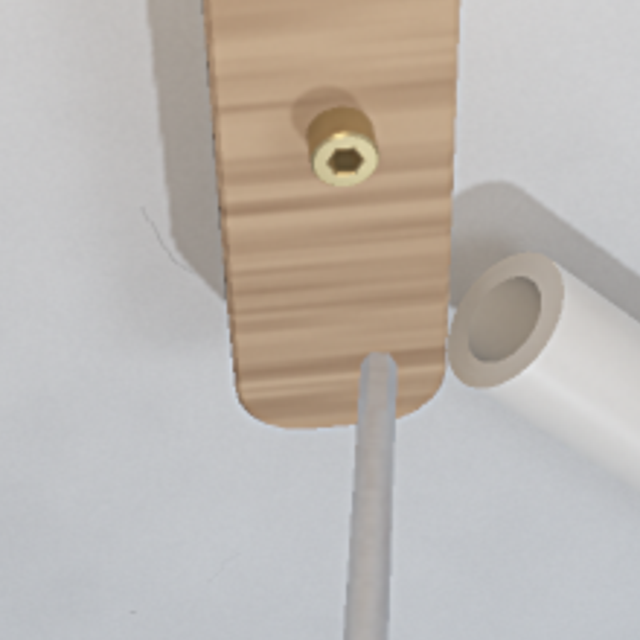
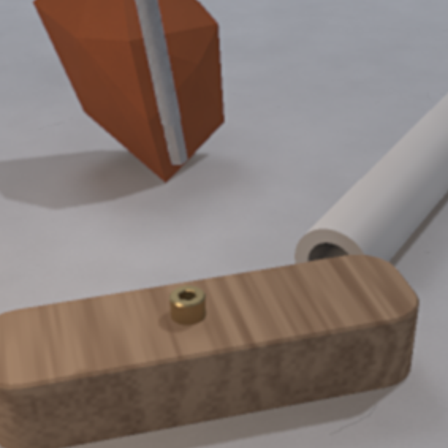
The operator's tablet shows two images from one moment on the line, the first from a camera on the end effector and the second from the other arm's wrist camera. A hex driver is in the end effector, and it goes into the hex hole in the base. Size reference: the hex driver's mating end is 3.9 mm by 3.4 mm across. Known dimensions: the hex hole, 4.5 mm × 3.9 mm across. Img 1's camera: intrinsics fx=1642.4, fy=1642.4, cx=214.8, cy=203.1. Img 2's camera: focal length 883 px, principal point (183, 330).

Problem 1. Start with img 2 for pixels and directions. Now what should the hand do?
Tilt the hex driver's back end 6.7° to the right and 11.1° further from the camera, pivoting on its tip. Shift the hex driver 0.0008 m further from the camera. Then push it straight in.
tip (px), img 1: (379, 364)
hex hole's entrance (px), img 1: (345, 161)
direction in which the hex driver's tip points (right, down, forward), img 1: [0.11, -0.53, 0.84]
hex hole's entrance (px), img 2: (187, 295)
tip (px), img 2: (179, 160)
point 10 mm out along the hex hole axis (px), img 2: (185, 258)
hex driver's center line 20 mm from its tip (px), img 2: (162, 77)
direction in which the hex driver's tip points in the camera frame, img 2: [0.16, 0.66, 0.73]
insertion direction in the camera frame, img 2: [0.05, 0.80, 0.60]
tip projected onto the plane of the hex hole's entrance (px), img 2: (187, 296)
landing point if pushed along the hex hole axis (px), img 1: (339, 161)
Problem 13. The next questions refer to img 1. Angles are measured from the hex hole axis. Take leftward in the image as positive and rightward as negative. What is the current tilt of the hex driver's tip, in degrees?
-8.3°
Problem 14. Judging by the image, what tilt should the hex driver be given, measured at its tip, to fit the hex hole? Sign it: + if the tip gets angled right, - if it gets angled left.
-8.3°
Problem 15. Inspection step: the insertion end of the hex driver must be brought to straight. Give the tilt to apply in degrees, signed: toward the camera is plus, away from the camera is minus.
10.0°
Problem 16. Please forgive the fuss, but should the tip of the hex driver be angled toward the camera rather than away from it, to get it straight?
Yes
